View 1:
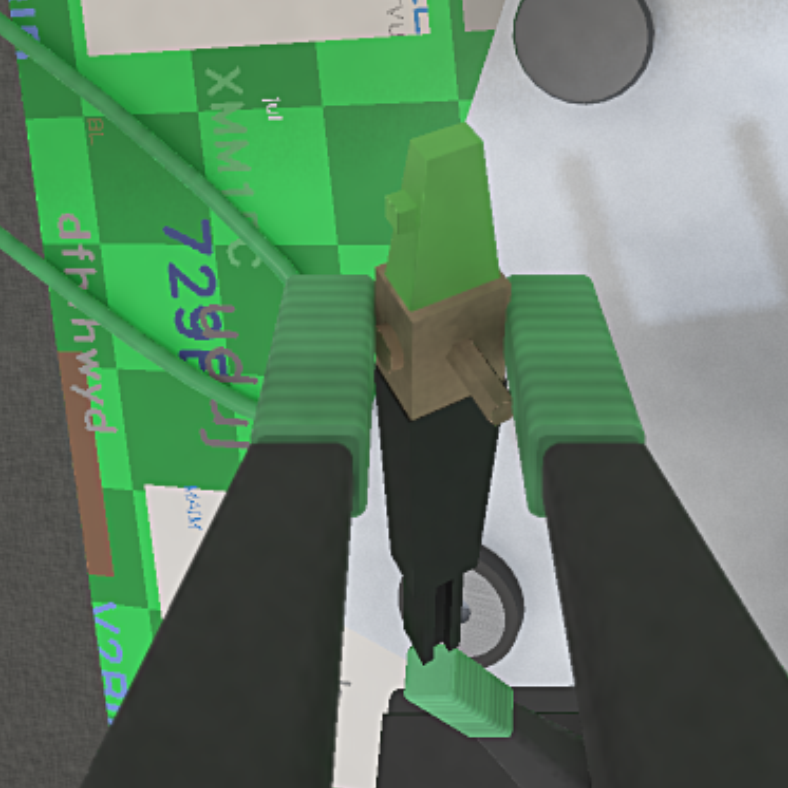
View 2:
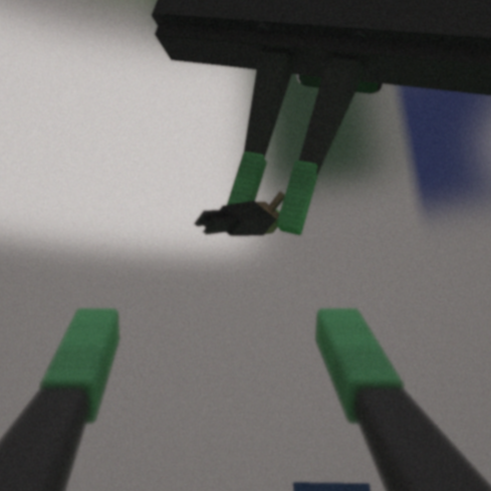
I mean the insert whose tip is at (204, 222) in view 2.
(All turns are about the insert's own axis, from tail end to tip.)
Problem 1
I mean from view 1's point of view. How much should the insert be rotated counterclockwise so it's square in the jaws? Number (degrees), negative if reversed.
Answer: -27
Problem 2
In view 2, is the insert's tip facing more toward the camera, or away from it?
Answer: Toward
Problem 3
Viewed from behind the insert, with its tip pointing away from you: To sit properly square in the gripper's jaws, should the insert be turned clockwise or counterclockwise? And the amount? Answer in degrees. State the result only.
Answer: 27° clockwise
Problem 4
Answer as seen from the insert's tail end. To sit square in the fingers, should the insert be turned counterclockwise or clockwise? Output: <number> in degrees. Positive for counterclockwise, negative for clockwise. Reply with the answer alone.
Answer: -27
